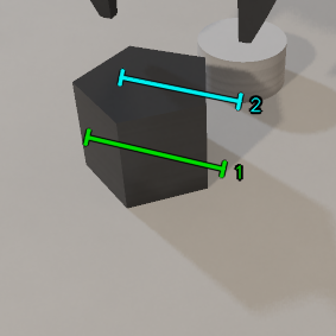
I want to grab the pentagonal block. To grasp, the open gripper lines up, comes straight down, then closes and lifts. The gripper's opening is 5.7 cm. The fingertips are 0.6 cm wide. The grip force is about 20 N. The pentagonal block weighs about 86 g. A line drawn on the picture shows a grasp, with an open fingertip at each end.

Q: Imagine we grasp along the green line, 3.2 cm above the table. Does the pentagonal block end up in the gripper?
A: No.
